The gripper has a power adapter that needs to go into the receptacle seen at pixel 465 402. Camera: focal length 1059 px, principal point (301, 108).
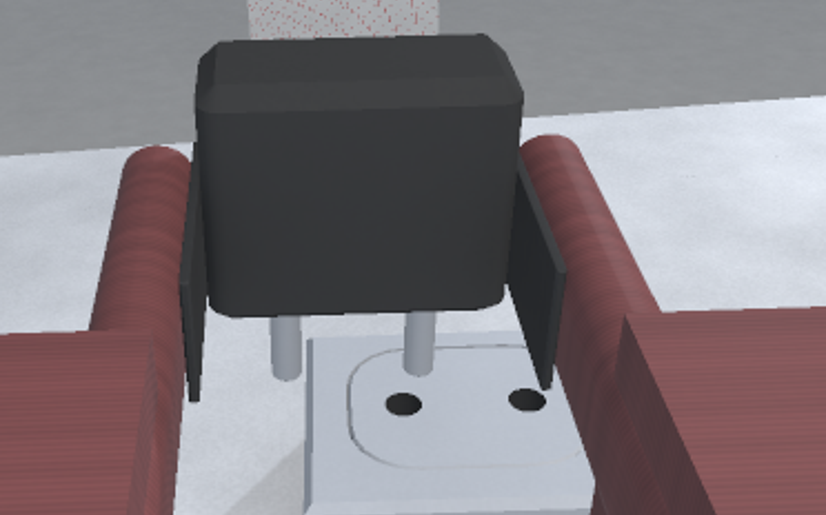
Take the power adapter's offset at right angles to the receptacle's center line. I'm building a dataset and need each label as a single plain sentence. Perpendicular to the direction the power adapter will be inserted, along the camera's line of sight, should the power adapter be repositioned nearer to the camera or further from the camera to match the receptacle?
It should be repositioned further from the camera.

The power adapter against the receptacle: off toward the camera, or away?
toward the camera

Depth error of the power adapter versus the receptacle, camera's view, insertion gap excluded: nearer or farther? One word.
nearer

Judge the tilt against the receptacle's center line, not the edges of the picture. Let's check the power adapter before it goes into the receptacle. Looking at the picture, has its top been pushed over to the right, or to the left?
Right

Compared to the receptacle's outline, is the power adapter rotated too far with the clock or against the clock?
against

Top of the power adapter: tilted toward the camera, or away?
Toward

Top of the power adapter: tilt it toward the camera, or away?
Away

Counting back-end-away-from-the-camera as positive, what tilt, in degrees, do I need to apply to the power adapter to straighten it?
6 degrees

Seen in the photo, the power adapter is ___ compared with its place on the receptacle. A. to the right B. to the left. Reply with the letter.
B

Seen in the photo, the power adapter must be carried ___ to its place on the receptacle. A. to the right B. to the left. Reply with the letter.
A

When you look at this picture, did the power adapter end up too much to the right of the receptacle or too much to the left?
left
